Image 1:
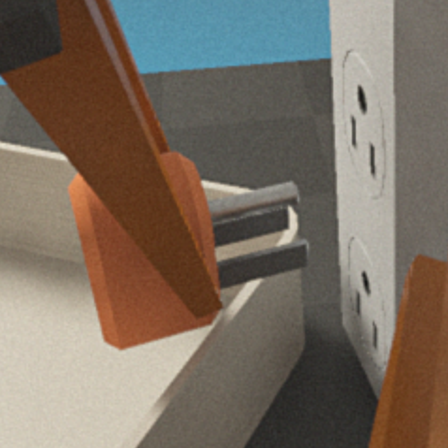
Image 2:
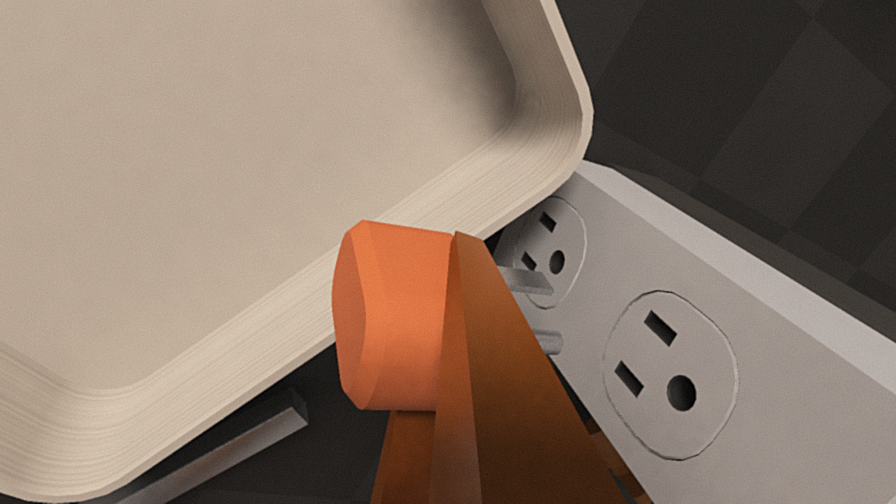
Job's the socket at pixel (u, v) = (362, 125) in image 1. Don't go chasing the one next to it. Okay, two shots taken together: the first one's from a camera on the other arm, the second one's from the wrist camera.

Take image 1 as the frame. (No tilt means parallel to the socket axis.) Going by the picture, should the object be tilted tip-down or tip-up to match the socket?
tip-down
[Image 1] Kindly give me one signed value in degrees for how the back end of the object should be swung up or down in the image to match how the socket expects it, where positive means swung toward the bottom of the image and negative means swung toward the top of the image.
-2°
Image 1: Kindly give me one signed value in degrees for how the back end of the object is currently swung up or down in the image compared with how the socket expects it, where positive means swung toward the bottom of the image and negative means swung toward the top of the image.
+2°
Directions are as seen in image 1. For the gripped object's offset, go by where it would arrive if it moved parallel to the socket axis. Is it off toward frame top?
No
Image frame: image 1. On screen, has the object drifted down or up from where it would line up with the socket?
Down
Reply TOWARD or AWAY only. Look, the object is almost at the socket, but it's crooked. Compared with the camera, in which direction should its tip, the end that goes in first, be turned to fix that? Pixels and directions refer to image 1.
TOWARD
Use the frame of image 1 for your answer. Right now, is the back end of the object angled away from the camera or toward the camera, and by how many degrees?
Toward the camera, 2 degrees
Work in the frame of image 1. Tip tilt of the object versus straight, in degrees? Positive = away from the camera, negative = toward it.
+2°
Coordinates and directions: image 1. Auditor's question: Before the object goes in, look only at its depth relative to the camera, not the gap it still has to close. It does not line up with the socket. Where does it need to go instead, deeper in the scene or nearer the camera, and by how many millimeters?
Nearer the camera, 6.2 mm
